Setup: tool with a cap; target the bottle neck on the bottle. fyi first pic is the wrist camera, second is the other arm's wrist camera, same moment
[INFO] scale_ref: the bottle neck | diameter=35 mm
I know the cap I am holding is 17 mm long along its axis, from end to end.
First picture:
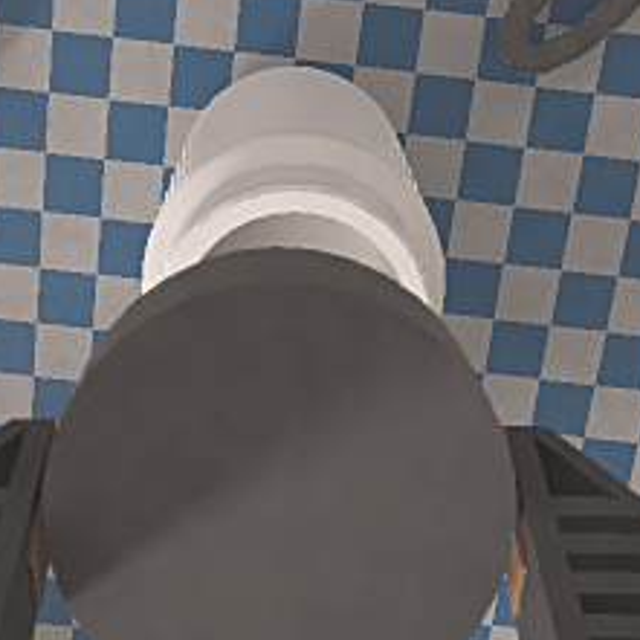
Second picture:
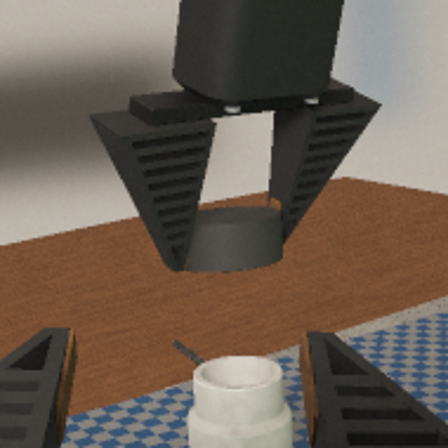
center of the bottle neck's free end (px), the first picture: (293, 325)
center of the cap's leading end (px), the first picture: (278, 455)
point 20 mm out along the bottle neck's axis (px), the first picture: (294, 376)
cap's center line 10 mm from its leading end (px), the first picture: (278, 490)
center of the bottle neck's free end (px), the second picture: (237, 371)
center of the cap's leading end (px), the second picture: (228, 260)
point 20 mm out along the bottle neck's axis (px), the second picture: (235, 322)
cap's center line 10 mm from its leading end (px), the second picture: (226, 233)
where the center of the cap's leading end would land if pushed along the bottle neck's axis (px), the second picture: (234, 372)
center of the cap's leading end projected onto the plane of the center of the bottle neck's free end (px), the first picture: (280, 324)
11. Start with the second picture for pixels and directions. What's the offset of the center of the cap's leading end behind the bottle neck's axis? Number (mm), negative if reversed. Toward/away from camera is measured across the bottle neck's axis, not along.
-1
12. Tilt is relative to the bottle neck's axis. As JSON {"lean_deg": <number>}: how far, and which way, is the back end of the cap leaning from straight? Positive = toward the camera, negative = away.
{"lean_deg": -3}
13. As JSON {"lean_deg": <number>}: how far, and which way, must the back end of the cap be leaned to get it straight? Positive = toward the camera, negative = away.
{"lean_deg": 3}
